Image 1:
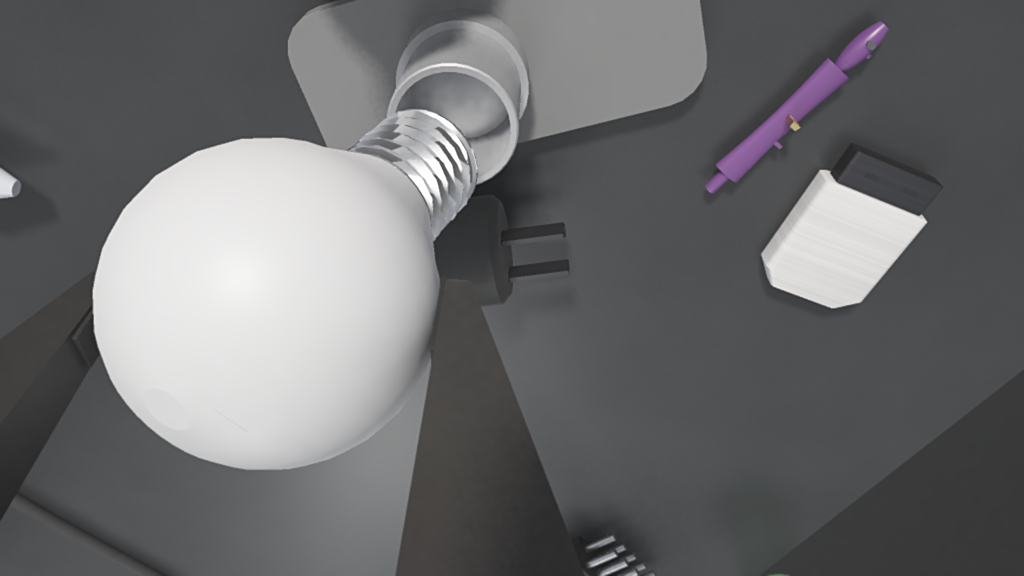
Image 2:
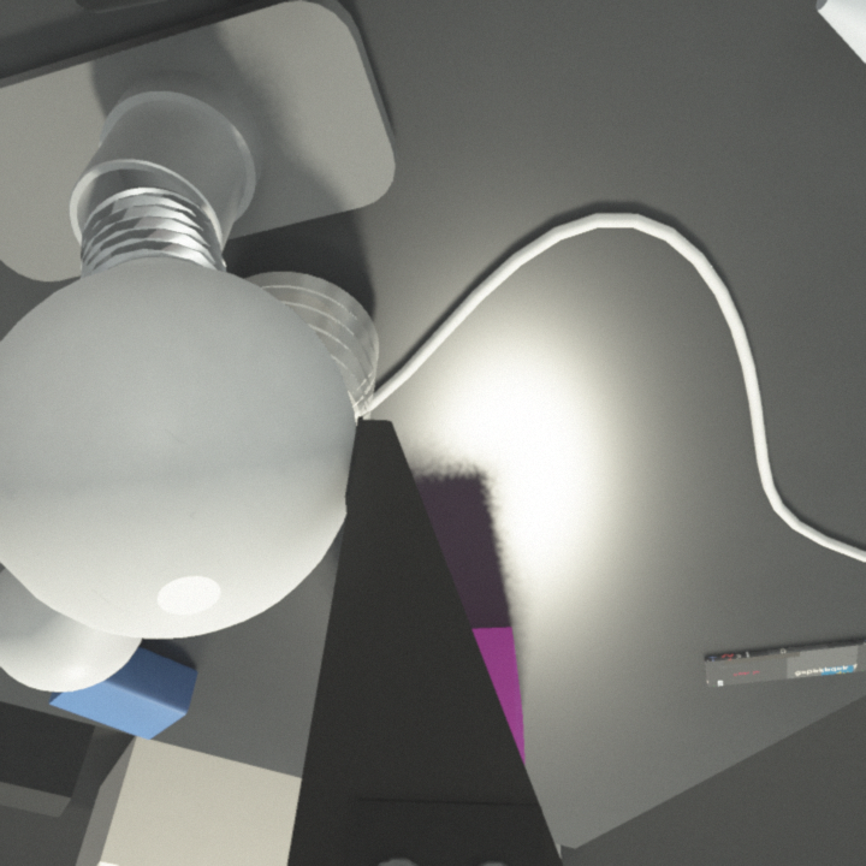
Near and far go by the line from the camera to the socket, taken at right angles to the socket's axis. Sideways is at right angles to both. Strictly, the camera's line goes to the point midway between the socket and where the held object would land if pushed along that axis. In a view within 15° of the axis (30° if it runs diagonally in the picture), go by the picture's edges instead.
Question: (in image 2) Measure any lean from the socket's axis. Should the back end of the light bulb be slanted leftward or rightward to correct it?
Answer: It should be slanted leftward.
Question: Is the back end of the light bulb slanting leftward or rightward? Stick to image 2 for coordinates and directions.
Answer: It slants rightward.
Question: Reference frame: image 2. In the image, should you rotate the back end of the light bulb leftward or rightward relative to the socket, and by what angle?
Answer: Leftward, 15°
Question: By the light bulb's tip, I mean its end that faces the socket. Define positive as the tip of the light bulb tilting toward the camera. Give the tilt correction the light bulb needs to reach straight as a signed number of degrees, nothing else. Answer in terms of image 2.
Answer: 11
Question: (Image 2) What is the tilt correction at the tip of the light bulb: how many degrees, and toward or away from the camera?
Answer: 11° toward the camera
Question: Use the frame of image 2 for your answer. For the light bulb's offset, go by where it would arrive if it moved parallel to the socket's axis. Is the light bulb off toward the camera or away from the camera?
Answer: toward the camera
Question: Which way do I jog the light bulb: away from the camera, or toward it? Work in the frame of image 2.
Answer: away
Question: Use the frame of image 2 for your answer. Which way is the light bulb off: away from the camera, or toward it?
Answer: toward
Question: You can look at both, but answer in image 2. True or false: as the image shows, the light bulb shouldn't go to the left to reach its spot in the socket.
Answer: False
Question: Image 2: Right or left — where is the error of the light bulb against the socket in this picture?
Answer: Right
